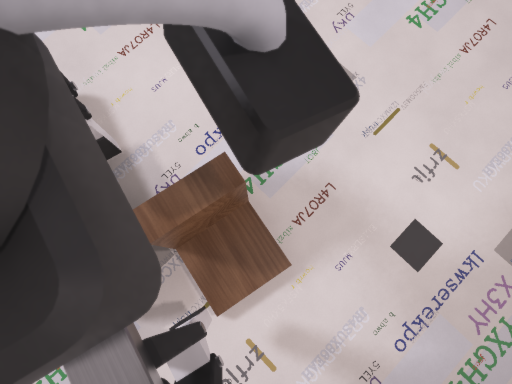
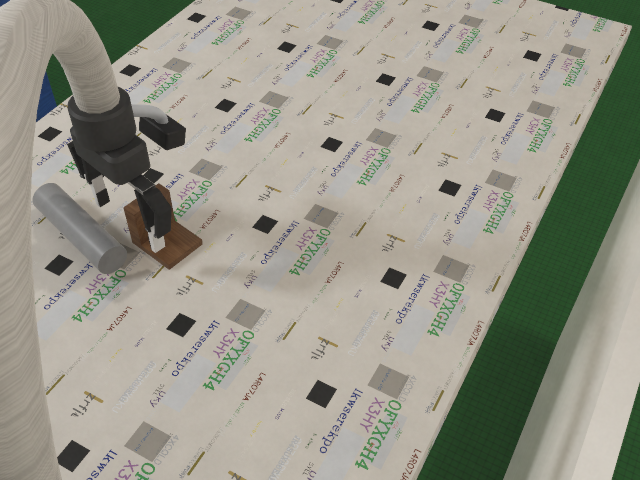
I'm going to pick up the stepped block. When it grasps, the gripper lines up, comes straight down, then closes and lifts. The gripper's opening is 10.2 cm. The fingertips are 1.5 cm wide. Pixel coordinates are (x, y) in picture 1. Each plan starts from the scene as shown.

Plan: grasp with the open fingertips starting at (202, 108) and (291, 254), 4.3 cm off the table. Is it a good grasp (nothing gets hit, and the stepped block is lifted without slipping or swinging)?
Yes.

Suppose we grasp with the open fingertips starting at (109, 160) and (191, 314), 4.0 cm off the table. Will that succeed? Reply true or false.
true

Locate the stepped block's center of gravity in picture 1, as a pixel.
(209, 221)

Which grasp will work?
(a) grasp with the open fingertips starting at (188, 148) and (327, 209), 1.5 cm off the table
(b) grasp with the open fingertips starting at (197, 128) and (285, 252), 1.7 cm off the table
(b)

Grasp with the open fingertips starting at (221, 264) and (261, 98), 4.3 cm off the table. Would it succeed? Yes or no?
No

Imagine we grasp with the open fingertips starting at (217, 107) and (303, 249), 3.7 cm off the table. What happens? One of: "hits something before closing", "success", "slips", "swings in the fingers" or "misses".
misses

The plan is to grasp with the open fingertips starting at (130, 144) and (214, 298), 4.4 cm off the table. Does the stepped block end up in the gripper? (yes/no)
yes

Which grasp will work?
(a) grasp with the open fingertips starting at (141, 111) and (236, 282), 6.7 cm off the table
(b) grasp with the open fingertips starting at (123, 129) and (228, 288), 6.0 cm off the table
(b)
